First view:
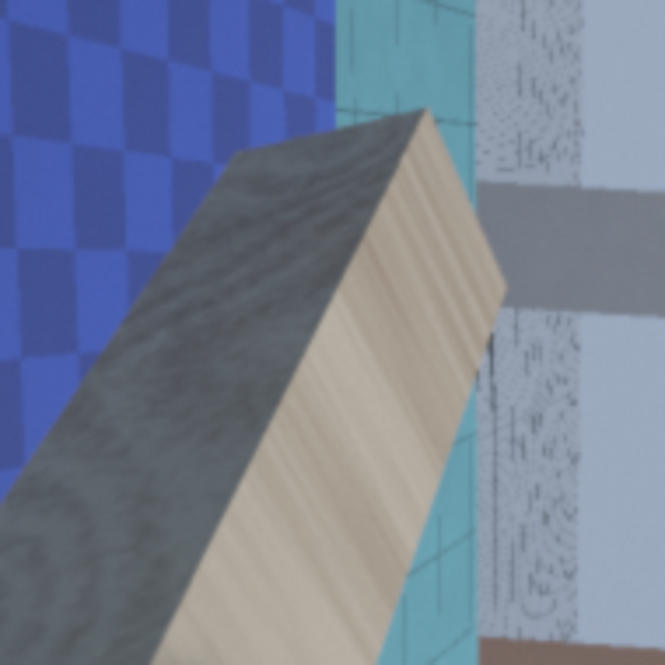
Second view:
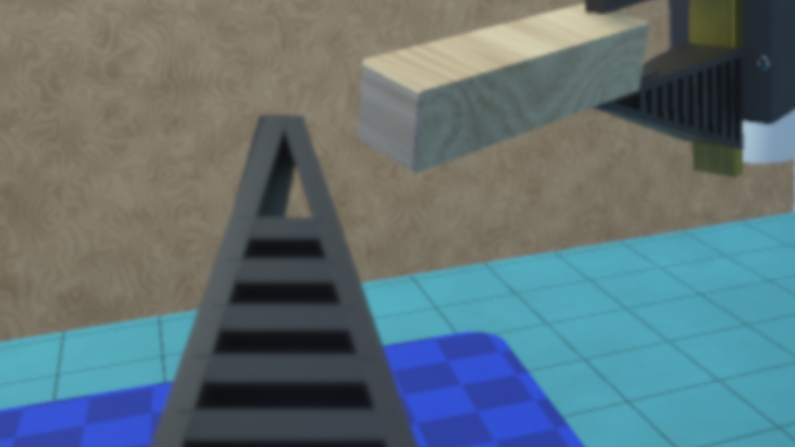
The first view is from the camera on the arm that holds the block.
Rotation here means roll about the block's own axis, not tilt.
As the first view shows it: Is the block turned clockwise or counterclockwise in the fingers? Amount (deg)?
13.2° counterclockwise
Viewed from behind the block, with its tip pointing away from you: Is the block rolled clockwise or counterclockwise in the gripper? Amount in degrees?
13.2° counterclockwise
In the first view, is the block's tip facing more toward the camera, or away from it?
Away
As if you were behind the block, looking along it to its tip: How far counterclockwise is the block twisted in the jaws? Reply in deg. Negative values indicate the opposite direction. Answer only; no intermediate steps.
13.2
